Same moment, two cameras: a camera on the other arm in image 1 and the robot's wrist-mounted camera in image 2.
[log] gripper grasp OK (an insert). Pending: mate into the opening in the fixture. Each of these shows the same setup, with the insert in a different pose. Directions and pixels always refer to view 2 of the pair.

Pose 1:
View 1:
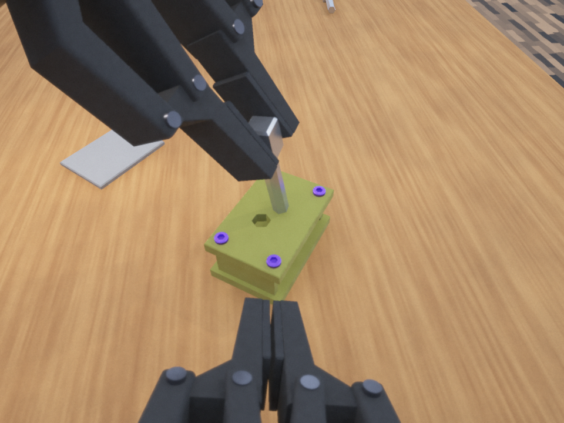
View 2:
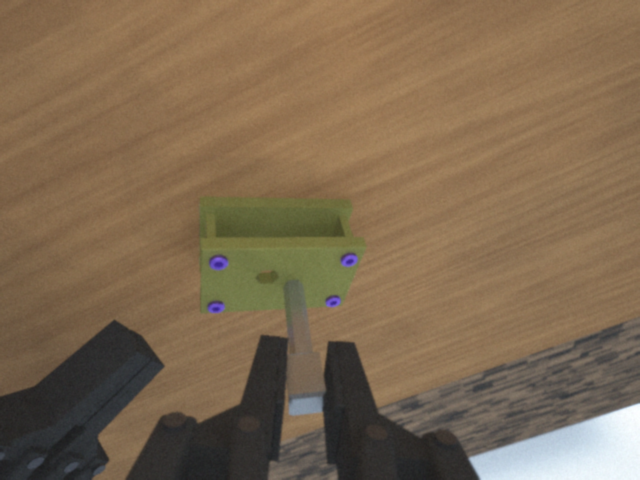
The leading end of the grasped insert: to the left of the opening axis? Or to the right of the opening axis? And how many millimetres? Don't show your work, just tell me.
Right, 9 mm

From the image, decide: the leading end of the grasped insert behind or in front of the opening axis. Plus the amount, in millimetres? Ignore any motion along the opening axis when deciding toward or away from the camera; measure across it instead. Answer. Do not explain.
Behind, 7 mm

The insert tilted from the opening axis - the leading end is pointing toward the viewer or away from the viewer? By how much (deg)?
Away, 9°

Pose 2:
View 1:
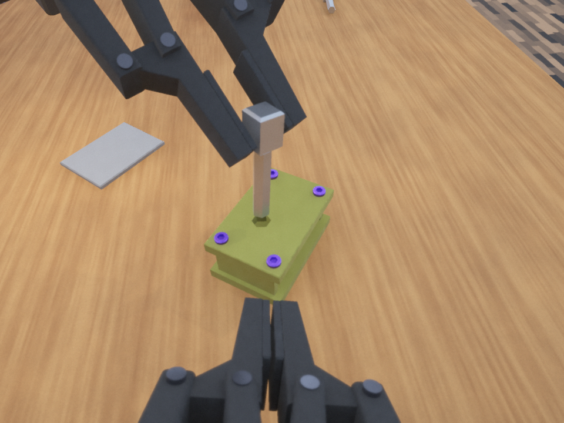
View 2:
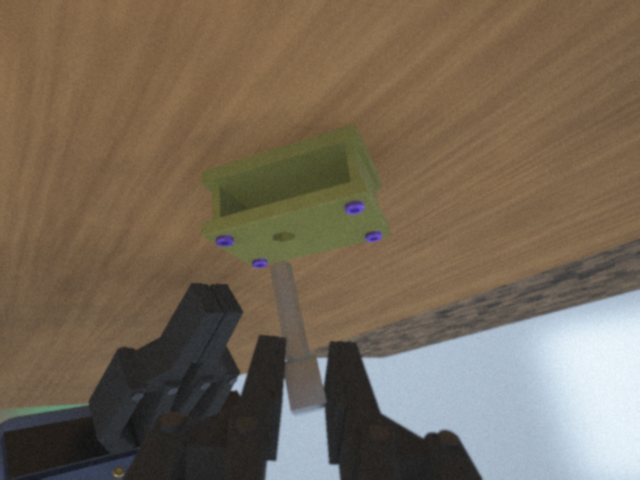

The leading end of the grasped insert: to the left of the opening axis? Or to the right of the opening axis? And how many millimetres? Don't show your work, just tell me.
Left, 2 mm

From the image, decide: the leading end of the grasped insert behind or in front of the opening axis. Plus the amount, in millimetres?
Behind, 3 mm

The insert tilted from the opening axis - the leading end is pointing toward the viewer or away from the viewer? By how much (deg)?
Away, 3°

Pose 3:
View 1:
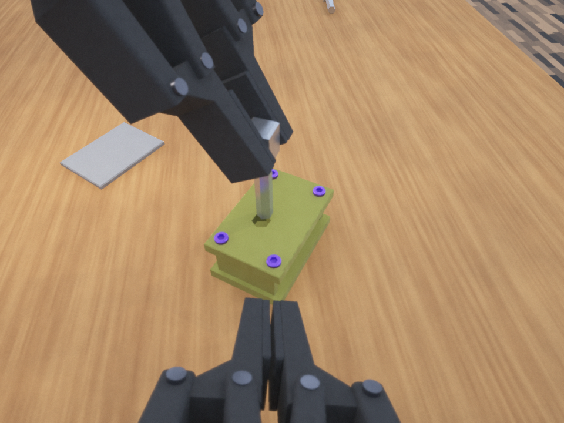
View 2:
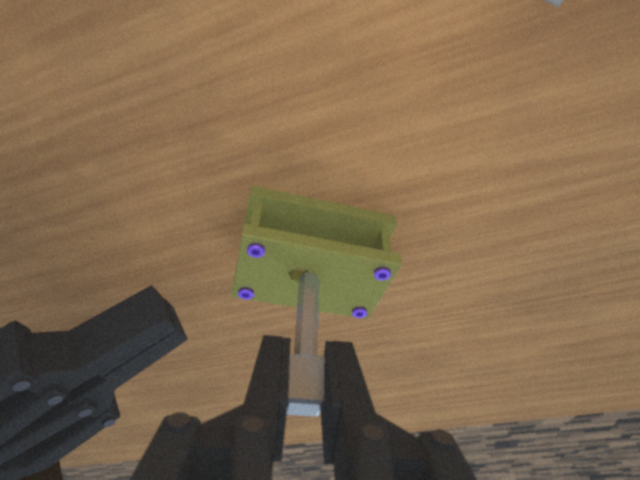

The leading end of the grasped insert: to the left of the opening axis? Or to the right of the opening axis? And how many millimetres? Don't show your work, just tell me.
Right, 4 mm

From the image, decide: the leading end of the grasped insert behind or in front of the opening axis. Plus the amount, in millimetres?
Behind, 1 mm

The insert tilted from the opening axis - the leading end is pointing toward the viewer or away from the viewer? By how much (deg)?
0°

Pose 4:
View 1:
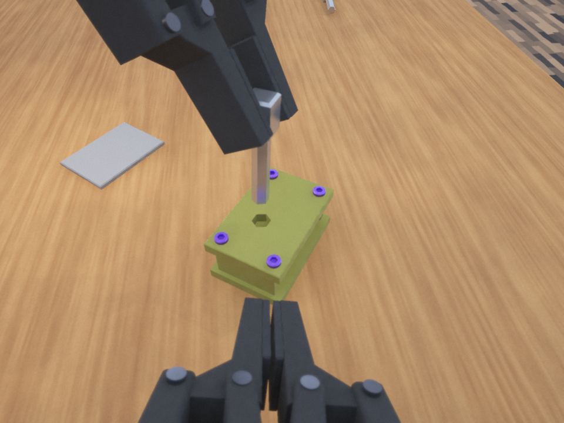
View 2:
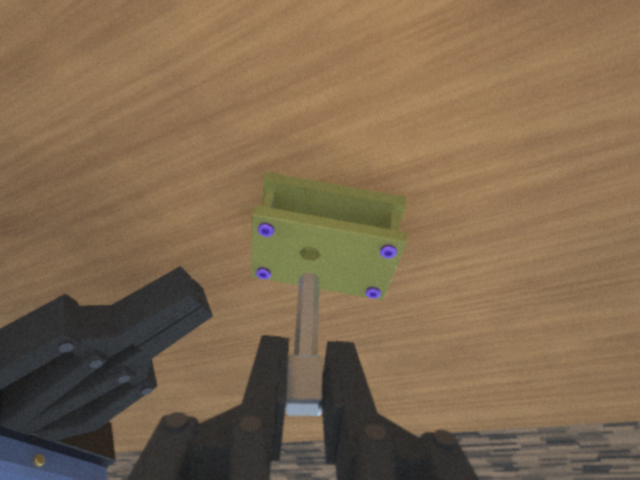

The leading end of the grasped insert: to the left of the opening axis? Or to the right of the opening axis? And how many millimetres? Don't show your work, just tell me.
Right, 1 mm

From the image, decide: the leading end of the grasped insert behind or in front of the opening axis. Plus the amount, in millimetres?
In front, 1 mm

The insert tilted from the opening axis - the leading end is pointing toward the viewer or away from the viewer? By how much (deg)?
0°

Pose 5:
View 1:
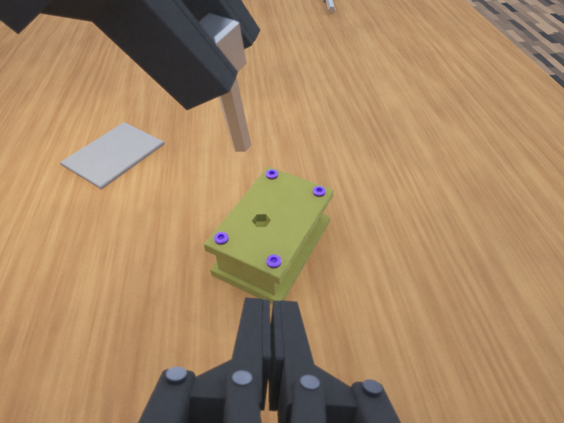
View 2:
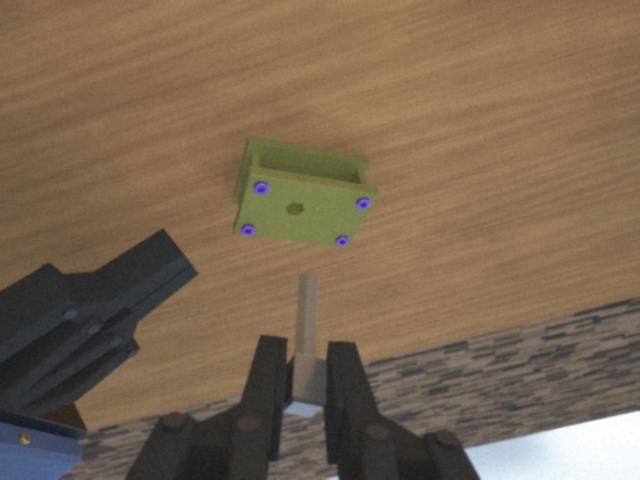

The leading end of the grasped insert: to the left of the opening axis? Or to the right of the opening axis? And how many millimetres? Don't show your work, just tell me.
Right, 1 mm

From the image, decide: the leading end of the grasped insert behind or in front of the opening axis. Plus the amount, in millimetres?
In front, 6 mm

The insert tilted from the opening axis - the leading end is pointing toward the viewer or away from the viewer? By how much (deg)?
Away, 4°
